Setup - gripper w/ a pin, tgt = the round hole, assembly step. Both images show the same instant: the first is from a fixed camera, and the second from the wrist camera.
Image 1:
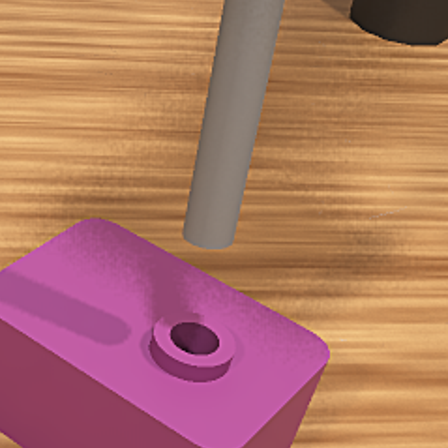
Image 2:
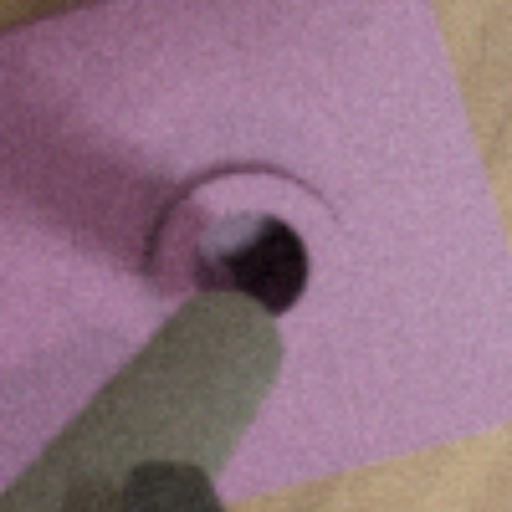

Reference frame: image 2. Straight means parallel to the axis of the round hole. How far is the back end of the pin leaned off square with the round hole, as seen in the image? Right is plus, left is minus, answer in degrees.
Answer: -7°
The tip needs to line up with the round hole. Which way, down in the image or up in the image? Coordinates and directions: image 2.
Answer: Up
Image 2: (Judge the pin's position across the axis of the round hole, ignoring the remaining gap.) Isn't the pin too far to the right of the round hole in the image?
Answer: No
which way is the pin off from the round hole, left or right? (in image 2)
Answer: left
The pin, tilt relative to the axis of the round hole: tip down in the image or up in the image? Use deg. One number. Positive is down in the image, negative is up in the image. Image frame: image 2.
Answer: +1
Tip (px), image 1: [207, 236]
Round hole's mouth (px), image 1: [194, 338]
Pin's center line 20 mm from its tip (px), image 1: [226, 142]
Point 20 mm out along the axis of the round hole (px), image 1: [218, 263]
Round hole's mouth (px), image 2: [251, 266]
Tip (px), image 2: [221, 350]
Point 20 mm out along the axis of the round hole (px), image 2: [250, 306]
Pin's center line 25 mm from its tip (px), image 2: [173, 413]
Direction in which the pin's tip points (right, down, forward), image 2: [0.34, -0.12, 0.93]
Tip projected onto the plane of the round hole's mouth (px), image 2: [225, 294]
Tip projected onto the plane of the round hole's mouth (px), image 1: [178, 335]
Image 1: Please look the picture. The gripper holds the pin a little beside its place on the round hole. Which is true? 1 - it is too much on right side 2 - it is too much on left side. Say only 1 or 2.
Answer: 2
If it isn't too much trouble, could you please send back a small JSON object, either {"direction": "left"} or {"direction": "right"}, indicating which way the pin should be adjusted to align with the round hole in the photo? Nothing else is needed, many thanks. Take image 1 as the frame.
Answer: {"direction": "right"}
